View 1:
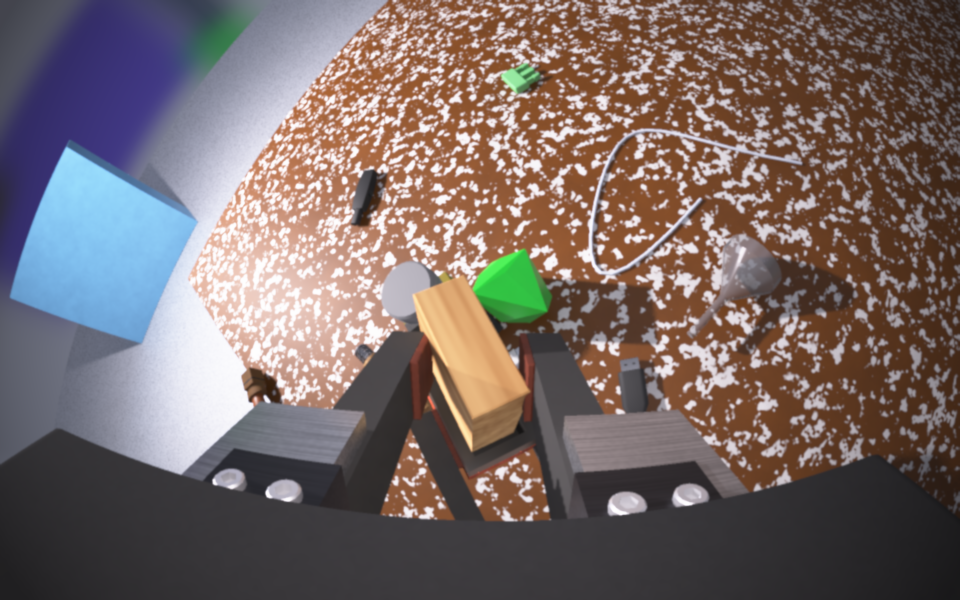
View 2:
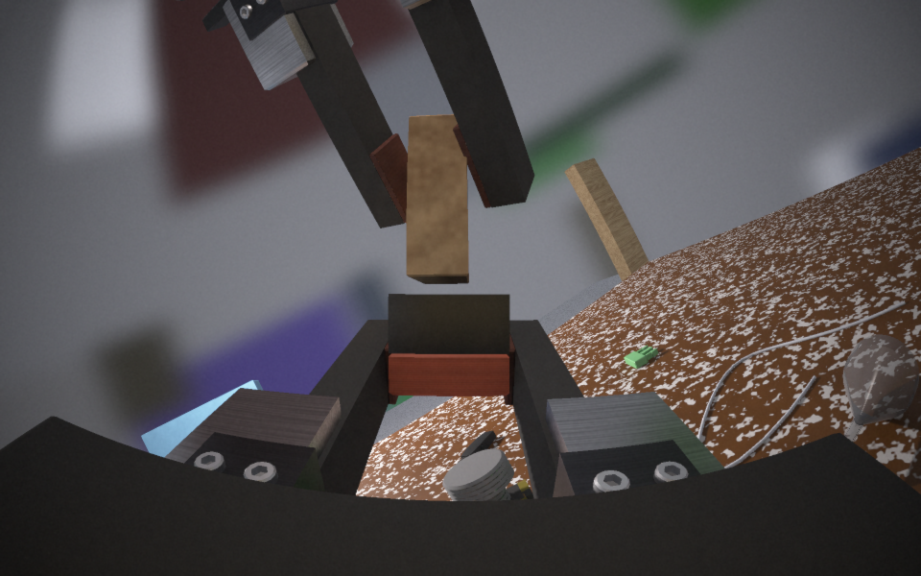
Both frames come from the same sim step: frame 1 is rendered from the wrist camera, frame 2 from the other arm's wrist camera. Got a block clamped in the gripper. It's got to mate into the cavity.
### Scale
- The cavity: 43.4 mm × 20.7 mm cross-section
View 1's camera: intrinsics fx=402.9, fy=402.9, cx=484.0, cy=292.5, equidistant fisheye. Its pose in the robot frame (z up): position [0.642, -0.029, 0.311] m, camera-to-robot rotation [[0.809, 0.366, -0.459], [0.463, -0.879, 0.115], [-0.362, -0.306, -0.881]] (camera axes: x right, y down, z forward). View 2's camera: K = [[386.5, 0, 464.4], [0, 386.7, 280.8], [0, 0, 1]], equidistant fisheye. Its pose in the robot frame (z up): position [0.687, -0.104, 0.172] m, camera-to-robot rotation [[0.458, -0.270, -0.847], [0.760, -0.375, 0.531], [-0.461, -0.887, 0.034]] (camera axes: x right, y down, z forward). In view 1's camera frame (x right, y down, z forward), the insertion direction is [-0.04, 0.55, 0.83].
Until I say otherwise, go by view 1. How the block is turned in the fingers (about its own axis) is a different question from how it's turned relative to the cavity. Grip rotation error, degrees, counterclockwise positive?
+27°

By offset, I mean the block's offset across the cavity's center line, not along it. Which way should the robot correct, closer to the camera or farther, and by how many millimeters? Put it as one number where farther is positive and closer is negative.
+2.7 mm

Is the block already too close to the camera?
Yes

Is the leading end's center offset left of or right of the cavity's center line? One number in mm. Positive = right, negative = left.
-1.8
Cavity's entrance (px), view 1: (473, 392)
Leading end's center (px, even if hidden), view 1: (468, 395)
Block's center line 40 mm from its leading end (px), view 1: (467, 347)
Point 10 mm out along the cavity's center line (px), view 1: (474, 383)
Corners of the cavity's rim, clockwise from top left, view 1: (424, 355), (472, 335), (526, 430), (474, 456)
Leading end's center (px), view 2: (442, 280)
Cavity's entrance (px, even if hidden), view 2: (452, 297)
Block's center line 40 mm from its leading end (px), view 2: (442, 155)
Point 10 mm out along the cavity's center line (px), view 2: (452, 264)
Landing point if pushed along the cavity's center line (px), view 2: (442, 296)
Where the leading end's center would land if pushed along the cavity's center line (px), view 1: (468, 399)

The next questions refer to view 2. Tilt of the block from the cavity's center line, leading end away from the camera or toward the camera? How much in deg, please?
0 degrees

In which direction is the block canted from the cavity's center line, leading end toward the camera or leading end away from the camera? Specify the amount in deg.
0 degrees

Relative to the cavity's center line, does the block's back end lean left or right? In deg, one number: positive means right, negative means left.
-1
